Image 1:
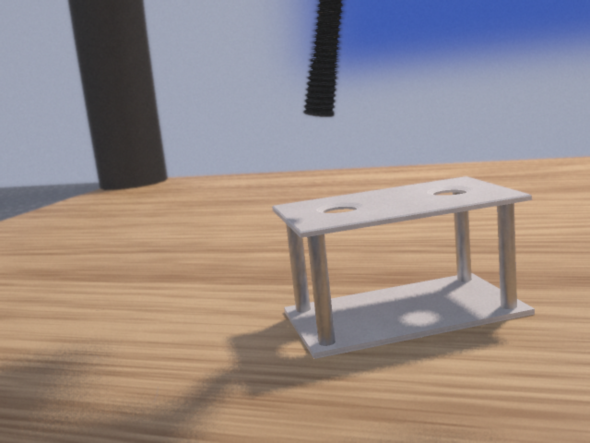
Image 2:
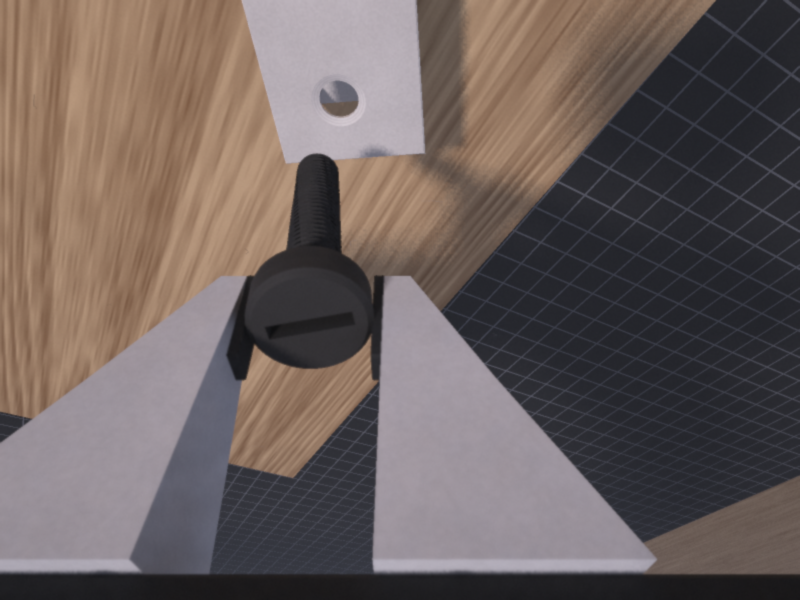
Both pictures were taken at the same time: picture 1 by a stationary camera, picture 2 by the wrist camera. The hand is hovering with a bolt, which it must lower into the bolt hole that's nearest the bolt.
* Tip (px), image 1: (318, 114)
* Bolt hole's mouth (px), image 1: (339, 207)
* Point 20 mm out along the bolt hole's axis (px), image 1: (333, 142)
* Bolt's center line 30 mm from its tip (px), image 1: (329, 10)
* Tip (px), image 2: (318, 172)
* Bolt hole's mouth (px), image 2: (338, 101)
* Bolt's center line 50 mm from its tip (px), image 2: (311, 294)
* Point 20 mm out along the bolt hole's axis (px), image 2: (332, 141)
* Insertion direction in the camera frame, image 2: [0.00, -0.73, 0.69]
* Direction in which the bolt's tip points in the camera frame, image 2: [-0.10, -0.58, 0.81]
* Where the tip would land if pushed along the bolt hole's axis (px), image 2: (329, 112)
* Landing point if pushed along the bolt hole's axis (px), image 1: (327, 207)
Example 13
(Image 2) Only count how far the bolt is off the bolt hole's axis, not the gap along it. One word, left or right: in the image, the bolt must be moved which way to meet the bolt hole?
right
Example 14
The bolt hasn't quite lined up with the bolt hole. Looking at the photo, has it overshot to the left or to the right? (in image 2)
It has overshot to the left.
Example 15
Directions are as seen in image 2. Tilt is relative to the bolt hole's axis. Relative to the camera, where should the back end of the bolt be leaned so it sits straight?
Away from the camera
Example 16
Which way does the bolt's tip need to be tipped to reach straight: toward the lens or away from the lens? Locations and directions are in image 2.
Toward the lens, by 12°.
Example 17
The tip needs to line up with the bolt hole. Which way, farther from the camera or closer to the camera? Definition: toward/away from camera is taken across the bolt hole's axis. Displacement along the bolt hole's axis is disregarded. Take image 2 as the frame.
Closer
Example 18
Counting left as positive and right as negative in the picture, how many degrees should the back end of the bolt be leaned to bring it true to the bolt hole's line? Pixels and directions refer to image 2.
3°
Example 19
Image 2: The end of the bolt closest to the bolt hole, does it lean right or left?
It leans left.
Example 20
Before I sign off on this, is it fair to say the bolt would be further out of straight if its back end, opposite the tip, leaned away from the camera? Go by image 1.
No
